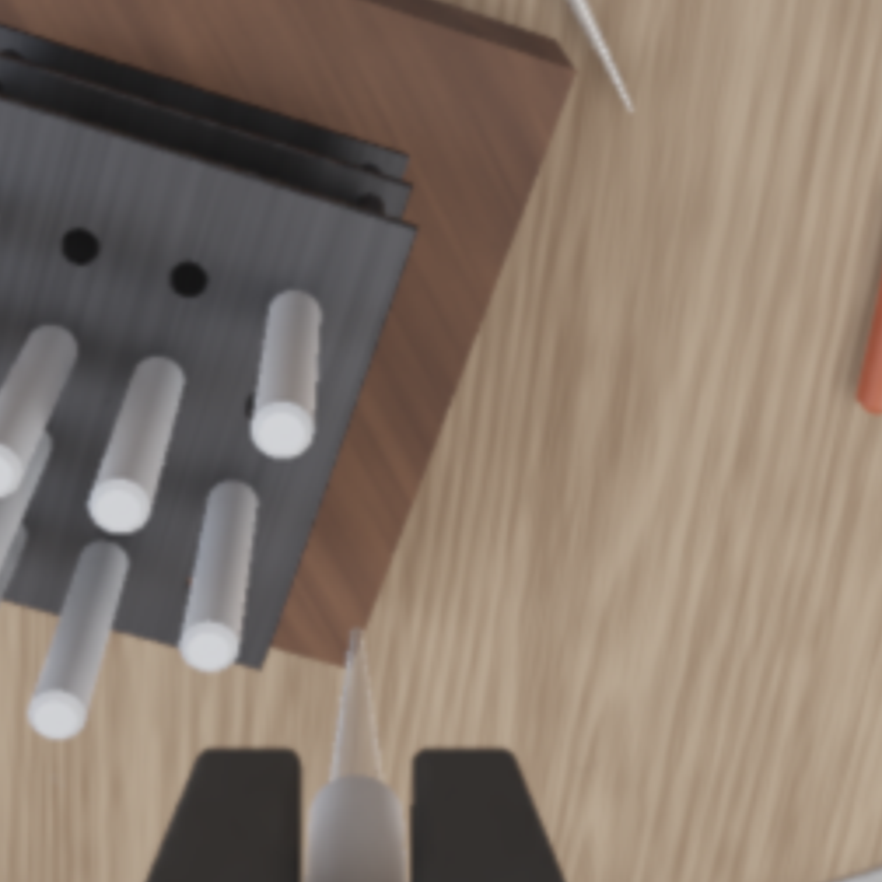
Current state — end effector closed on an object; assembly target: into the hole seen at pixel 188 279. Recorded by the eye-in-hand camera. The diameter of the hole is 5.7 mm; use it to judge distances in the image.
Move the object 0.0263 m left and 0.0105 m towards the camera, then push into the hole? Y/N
No. Tilt the object's tail end 11° away from the camera, pivoting on its tip. Then make that move, and guide it straight in.
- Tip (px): (356, 631)
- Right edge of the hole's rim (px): (207, 282)
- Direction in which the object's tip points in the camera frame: [-0.01, -0.18, 0.98]
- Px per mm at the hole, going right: 6.9
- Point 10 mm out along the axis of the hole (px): (181, 303)
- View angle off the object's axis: 20°
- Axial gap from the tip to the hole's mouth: 0.0725 m
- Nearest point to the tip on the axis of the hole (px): (117, 511)
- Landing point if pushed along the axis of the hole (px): (356, 370)
